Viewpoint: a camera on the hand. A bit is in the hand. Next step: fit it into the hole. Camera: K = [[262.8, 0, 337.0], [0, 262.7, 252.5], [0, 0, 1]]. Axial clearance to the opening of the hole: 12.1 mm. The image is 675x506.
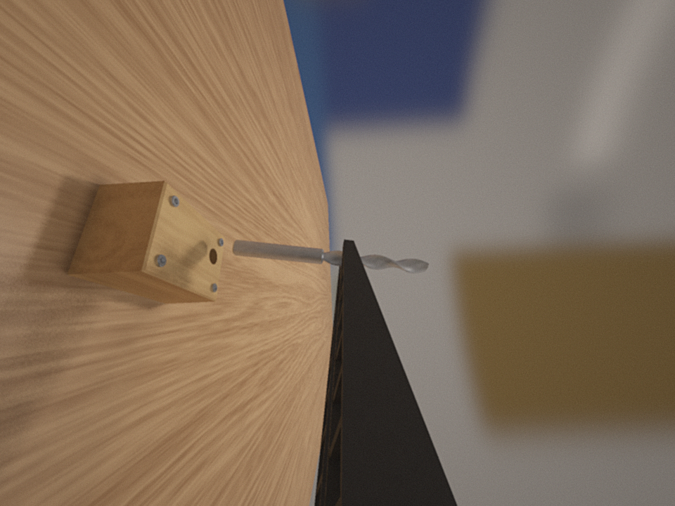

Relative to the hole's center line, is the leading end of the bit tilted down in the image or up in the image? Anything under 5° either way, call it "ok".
up
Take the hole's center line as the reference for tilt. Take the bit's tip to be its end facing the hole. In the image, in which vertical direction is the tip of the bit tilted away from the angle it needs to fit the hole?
Up
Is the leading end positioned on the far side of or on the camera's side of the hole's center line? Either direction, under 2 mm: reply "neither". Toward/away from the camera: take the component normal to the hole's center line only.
camera's side
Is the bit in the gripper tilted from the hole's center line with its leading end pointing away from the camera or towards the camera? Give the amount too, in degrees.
towards, 6°
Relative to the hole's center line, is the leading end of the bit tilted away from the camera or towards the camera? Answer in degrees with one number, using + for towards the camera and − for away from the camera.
6
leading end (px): (234, 247)
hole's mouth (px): (213, 256)
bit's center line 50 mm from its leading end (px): (338, 258)
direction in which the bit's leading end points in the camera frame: [-0.99, -0.11, -0.08]
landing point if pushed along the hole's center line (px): (209, 248)
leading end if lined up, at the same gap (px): (237, 255)
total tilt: 11°
